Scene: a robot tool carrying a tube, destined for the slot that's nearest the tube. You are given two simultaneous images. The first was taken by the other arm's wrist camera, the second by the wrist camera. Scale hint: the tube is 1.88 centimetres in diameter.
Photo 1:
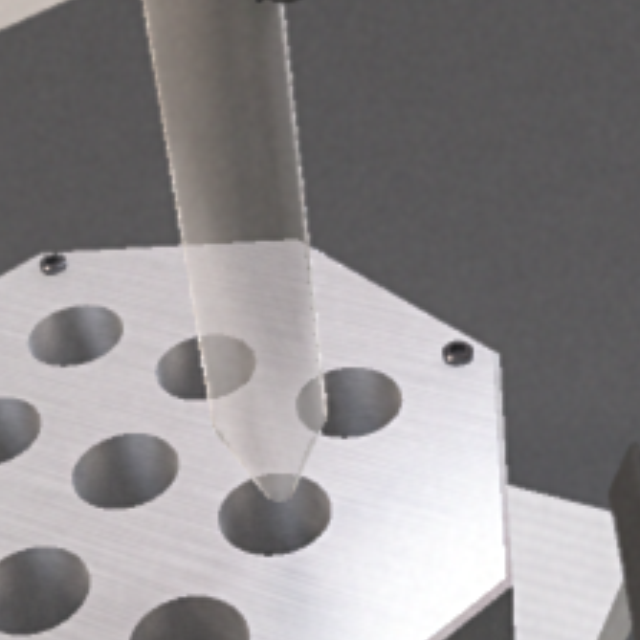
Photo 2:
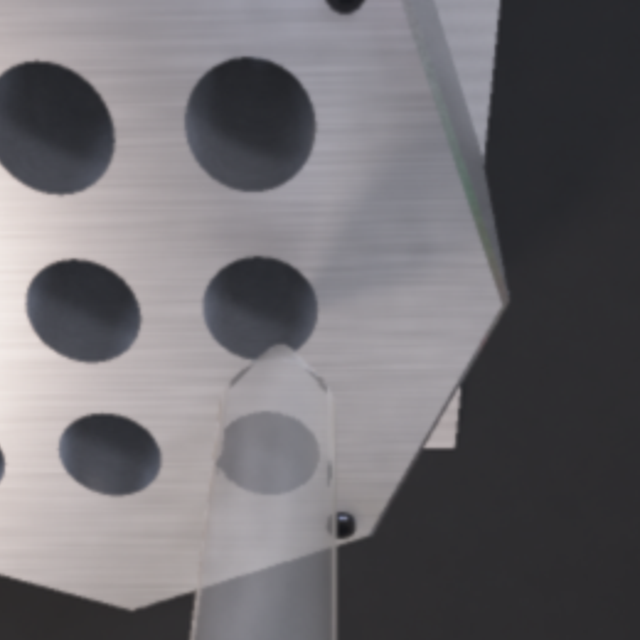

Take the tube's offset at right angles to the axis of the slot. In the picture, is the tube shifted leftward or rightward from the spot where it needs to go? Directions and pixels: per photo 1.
It's shifted rightward.
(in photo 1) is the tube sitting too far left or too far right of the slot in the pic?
too far right
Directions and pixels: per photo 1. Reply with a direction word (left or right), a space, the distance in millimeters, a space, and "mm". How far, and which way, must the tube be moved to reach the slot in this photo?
left 1 mm
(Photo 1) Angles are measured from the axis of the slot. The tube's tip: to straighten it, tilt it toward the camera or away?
Away, by 2°.
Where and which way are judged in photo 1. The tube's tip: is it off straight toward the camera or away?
Toward, by 2°.
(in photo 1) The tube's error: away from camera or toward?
Toward the camera.
